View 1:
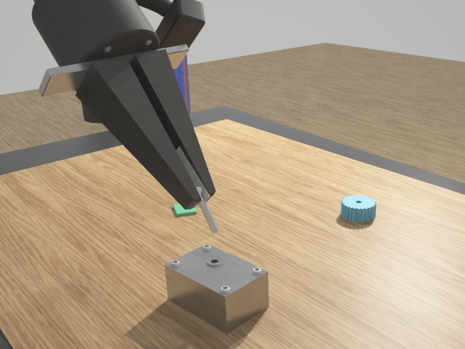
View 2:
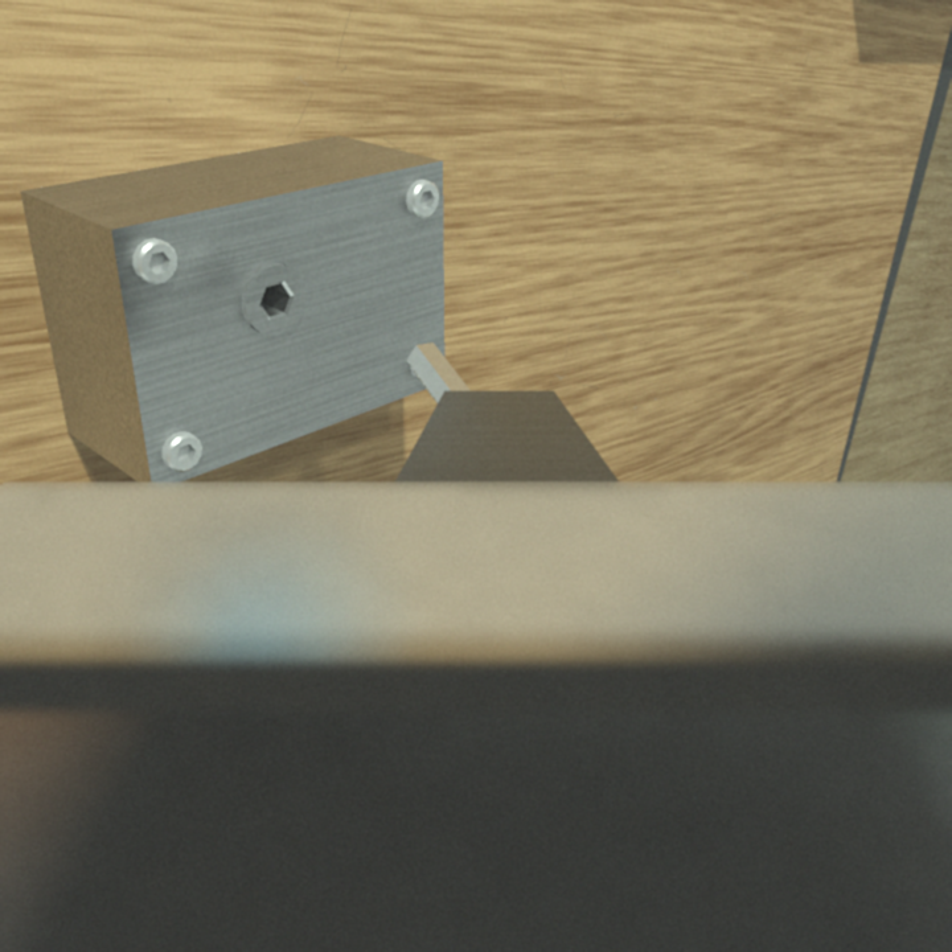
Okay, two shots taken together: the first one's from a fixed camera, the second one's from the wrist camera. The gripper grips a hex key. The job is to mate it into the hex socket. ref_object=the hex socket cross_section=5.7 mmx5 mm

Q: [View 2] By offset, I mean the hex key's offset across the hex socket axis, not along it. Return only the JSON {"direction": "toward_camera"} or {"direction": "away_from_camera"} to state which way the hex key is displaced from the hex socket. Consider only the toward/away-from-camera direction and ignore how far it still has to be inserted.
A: {"direction": "away_from_camera"}

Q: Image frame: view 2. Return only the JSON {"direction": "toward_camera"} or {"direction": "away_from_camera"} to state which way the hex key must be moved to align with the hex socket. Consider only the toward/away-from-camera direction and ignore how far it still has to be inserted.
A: {"direction": "toward_camera"}

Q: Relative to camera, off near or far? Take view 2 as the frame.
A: Far

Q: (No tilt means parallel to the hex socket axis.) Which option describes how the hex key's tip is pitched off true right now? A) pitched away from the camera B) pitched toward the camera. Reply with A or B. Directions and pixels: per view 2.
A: A

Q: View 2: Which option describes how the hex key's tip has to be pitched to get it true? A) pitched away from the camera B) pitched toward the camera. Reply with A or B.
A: B

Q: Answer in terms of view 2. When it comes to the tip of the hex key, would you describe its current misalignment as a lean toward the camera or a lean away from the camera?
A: Away

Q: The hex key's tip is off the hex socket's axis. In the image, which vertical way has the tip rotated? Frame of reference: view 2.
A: Up

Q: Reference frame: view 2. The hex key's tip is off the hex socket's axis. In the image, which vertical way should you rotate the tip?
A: Down

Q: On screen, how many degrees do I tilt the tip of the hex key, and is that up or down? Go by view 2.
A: 19°, down
